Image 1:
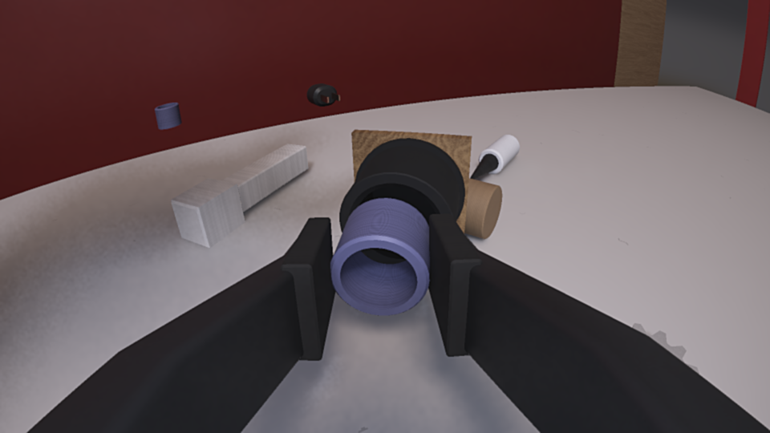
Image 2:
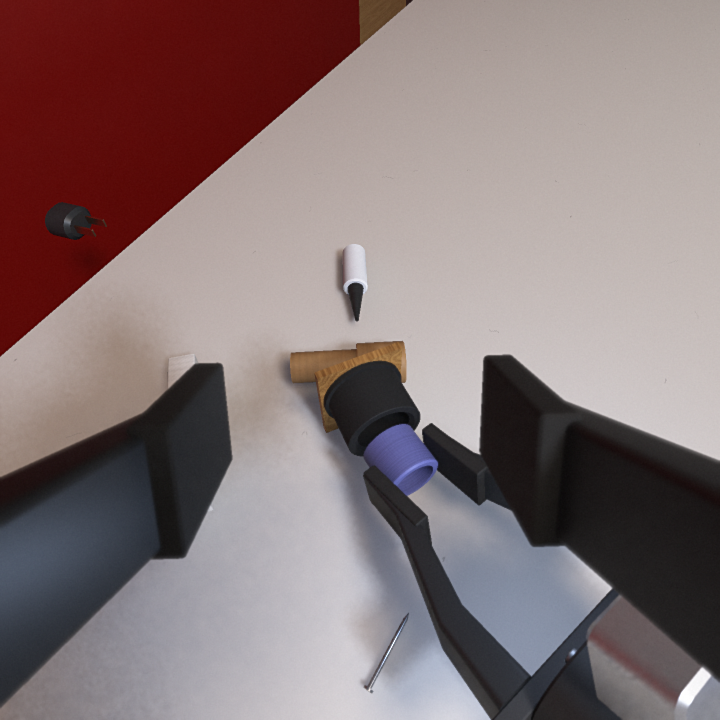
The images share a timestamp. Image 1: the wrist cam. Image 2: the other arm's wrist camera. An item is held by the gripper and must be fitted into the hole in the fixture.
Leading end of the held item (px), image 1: (387, 237)
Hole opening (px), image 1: (395, 227)
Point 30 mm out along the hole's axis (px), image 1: (373, 284)
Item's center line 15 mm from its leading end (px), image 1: (381, 264)
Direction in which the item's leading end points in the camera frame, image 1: [0.11, -0.47, 0.87]
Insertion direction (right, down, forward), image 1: [0.22, -0.48, 0.85]
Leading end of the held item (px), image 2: (388, 443)
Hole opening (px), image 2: (385, 432)
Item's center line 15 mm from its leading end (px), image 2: (405, 468)
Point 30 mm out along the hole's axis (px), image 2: (414, 485)
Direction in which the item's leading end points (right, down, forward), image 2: [-0.50, -0.66, 0.56]
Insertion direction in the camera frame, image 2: [-0.40, -0.71, 0.58]
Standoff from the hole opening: 5.8 mm
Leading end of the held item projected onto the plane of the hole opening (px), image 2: (382, 434)
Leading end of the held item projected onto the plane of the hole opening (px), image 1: (391, 227)

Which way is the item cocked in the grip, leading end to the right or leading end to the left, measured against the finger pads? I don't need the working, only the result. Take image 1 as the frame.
Right

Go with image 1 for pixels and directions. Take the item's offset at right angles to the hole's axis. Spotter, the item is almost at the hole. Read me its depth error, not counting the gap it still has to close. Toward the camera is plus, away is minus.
-0.7 mm

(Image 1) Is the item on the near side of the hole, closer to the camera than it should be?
No

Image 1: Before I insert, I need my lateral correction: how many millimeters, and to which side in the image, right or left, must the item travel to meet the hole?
1.3 mm, right

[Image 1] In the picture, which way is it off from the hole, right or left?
left
